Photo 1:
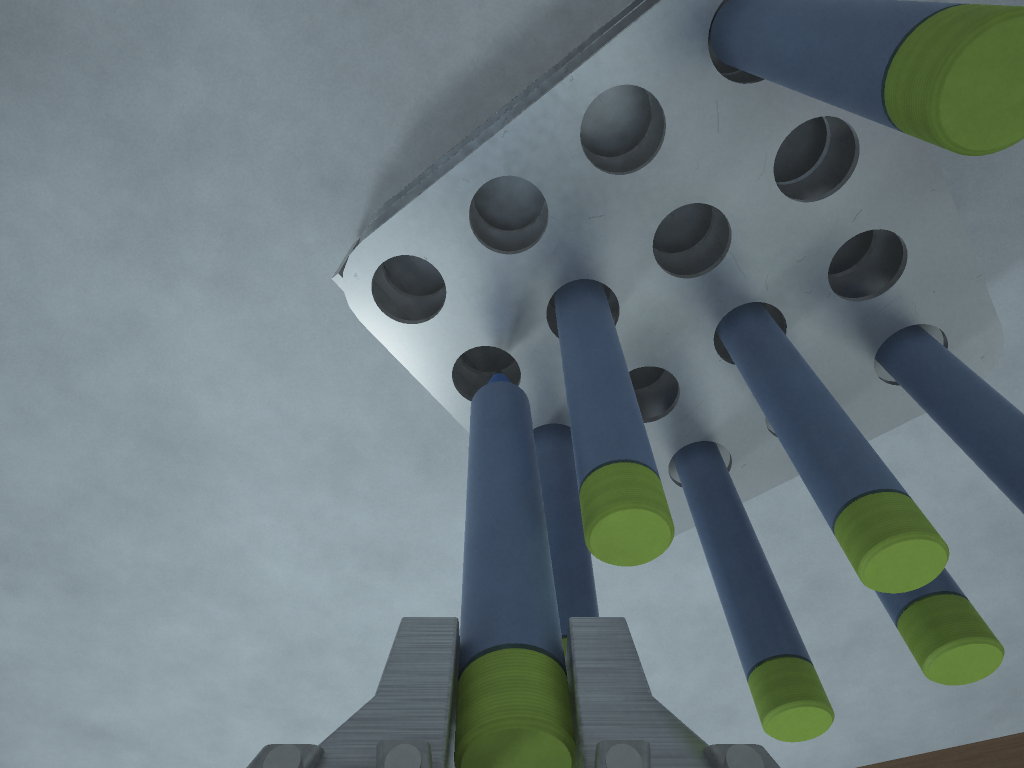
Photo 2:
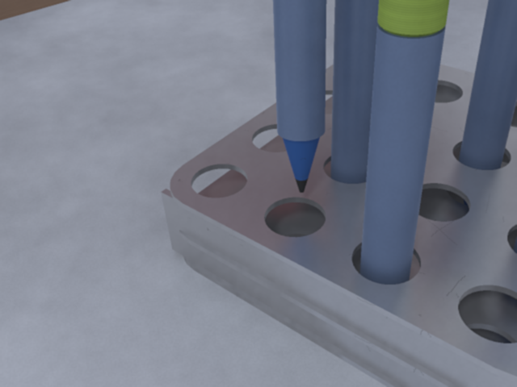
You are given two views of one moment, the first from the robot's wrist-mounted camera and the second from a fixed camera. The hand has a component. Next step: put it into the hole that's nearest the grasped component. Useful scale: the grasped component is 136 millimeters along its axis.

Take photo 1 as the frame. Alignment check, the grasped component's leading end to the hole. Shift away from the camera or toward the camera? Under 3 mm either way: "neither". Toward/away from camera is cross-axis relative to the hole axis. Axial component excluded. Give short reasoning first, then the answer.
Photo 1: leading end at x=498, y=372, hole at x=486, y=376
Photo 2: leading end at x=301, y=191, hole at x=295, y=216
Let g be the gap along the axis, d the offset away from photo 1's camera, and s the offset to the right in photo 1
s ≈ 4.1 mm
In photo 1 it looks -1.5 mm out along the axis: 0.52 g + 0.85 d - 0.02 s = -1.5
In photo 2 it looks 9.5 mm out along the axis: 0.76 g - 0.64 d + 0.13 s = 9.5
Solving: g = 6.9 mm, d = -5.9 mm
Final answer: away
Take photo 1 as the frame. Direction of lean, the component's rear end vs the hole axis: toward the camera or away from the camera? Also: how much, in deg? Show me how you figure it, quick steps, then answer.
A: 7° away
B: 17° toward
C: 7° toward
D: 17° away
If it were straight, the component would be seen about 31° from end-on
It's seen about 24° from end-on
Its rear end leans 31 - 24 = 7° toward the camera, so its leading end points away from the camera
Final answer: C
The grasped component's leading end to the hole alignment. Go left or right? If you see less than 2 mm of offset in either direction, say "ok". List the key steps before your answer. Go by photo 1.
Leading end at x=498, y=372, hole at x=486, y=376
Gap along the axis ≈ 6.9 mm
Pushed straight in, it lands at x=499, y=362
Its miss has a component of 11.9 px right
Scale that way ≈ 2.92 px/mm
Offset = 11.9 / 2.92 = 4.1 mm
Final answer: left
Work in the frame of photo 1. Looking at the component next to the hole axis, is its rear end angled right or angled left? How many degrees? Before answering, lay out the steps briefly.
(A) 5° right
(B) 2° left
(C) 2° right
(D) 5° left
Leading end at x=498, y=372
50 mm back along its center line: x=502, y=450
If it were straight, that would be at x=495, y=469
The difference has a component of 5.9 px right
At about 3.81 px/mm, that's 5.9 / 3.81 = 1.5 mm
Its rear end leans asin(1.5 / 50) = 2° that way, so its leading end points left
Final answer: C
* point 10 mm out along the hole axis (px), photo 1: x=485, y=391
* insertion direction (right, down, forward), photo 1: [0.00, -0.53, 0.85]
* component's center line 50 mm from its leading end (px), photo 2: x=300, y=67
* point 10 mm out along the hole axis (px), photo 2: x=294, y=196
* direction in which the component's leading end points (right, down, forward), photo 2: [0.05, 0.86, 0.51]
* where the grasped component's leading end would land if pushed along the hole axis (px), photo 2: x=301, y=205
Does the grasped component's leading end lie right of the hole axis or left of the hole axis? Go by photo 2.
right
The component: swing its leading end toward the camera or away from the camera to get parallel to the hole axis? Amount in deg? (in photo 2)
away, 7°
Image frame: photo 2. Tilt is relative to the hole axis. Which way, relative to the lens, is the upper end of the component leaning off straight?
Away from the lens
